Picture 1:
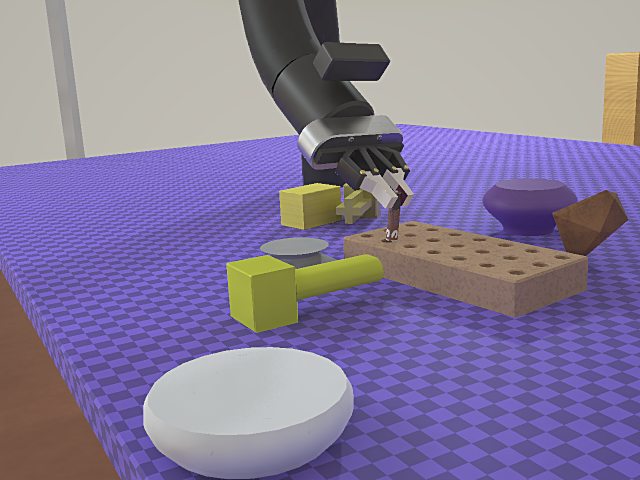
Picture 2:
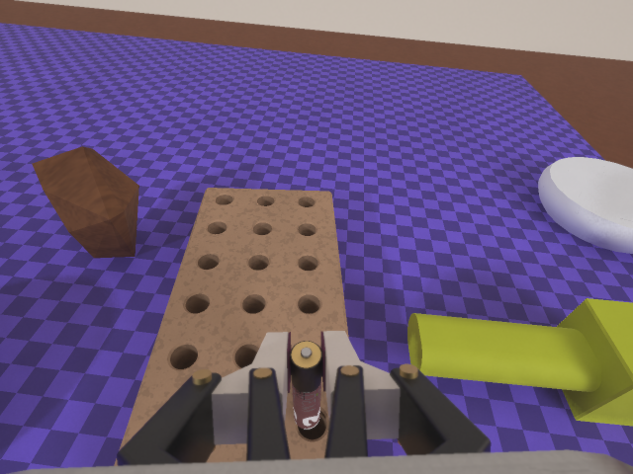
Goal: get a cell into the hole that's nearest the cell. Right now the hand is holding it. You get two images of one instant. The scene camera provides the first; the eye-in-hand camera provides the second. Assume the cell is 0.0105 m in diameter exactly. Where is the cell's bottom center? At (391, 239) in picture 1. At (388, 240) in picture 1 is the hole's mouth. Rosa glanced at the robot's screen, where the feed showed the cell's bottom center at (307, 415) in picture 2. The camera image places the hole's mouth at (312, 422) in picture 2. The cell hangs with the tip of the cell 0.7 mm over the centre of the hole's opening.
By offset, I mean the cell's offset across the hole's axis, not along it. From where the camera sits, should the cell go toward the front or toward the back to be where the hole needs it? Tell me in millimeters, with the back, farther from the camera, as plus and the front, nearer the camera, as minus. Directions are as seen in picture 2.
-1.8 mm
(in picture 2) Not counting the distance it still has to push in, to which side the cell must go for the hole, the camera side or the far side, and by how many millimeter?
To the camera side, 1.8 mm.
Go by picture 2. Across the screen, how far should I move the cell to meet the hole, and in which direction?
2.4 mm to the right
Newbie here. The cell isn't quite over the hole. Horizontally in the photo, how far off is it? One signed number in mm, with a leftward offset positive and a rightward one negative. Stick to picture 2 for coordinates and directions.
+2.4 mm
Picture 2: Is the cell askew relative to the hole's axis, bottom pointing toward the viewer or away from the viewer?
toward
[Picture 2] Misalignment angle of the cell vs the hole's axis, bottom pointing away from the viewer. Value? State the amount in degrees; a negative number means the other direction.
-5
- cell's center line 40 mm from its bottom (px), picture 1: (395, 196)
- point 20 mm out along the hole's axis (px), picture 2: (315, 403)
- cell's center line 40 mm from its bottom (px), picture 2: (306, 360)
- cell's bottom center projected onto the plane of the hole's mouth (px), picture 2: (306, 416)
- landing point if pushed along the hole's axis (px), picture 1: (391, 240)
